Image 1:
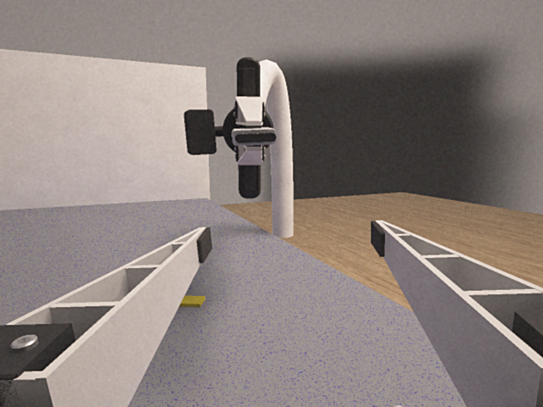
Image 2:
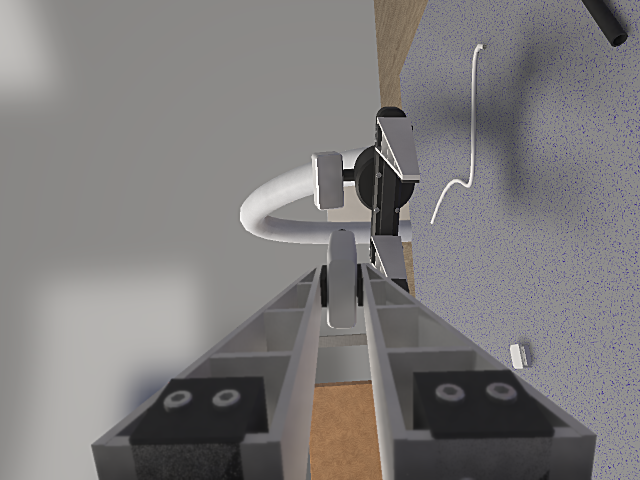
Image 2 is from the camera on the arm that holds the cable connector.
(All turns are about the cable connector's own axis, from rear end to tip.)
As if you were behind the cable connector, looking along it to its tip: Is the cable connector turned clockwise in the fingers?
Yes
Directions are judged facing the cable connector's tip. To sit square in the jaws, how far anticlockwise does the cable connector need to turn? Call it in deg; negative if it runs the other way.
-3
